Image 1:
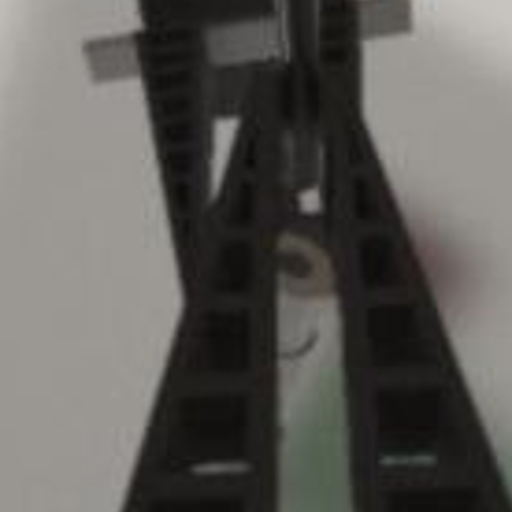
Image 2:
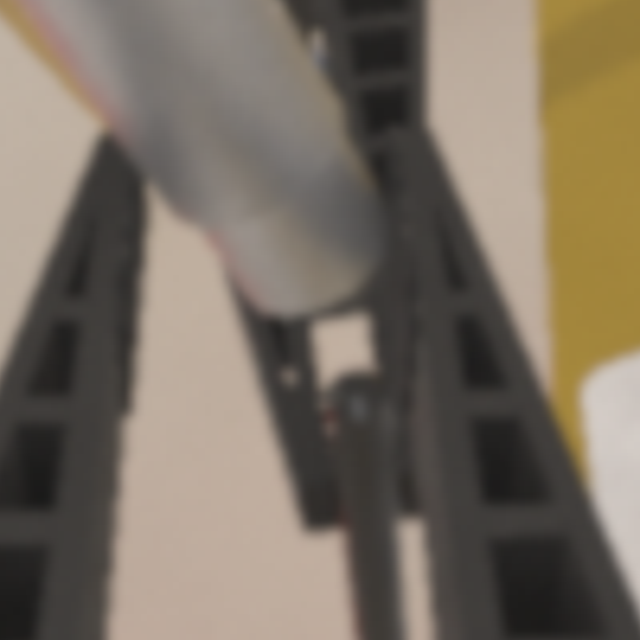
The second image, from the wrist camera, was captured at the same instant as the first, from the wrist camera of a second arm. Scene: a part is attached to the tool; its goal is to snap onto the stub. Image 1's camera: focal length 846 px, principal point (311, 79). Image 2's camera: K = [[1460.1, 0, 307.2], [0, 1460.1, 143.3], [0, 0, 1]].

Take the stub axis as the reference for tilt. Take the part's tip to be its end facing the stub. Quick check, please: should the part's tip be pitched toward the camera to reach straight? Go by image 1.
Yes
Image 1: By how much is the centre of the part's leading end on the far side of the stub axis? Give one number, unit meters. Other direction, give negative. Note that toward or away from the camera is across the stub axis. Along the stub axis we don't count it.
-0.0056
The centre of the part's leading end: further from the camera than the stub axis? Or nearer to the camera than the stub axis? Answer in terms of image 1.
nearer
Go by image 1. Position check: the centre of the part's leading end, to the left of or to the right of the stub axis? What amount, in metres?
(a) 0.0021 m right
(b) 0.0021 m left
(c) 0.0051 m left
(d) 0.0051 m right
b
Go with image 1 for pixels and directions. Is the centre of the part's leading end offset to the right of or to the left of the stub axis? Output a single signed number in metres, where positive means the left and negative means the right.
0.0021
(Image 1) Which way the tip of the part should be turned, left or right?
It should be turned to the left.
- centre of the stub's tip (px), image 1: (303, 185)
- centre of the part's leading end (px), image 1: (294, 263)
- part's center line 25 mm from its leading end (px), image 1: (250, 363)
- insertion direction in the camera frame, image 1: [-0.02, -0.86, -0.52]
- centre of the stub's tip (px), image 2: (356, 382)
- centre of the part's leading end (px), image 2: (318, 253)
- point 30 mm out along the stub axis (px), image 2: (331, 141)
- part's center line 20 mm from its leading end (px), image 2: (217, 100)
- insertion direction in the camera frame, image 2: [0.09, 0.78, 0.62]
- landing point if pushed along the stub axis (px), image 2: (328, 343)
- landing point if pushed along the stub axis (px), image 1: (291, 207)
